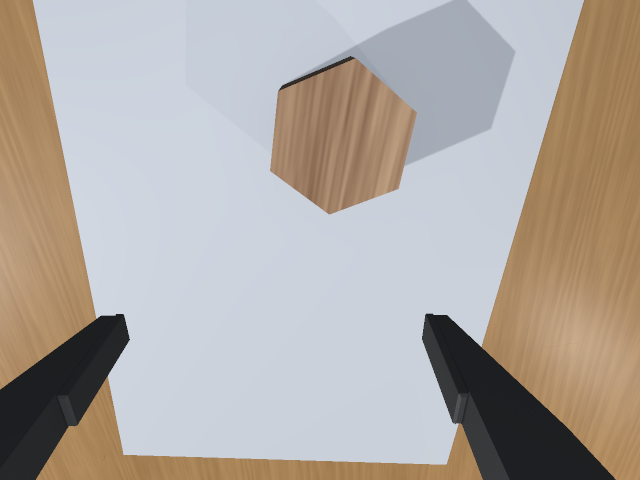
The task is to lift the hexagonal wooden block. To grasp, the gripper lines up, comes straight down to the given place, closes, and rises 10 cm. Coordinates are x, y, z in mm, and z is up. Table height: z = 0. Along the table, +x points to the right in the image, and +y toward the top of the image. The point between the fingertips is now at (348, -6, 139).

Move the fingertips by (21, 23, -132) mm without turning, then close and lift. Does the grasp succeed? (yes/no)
yes

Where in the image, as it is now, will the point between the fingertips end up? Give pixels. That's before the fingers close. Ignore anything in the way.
(334, 132)

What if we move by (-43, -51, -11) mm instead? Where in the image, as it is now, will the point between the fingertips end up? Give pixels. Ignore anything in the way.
(156, 432)

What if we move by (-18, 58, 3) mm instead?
(165, 88)

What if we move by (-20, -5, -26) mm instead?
(219, 289)

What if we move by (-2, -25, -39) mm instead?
(282, 315)

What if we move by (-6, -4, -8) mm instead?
(257, 319)

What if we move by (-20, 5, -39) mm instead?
(224, 242)

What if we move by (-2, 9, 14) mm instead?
(258, 333)

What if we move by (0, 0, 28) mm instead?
(265, 414)
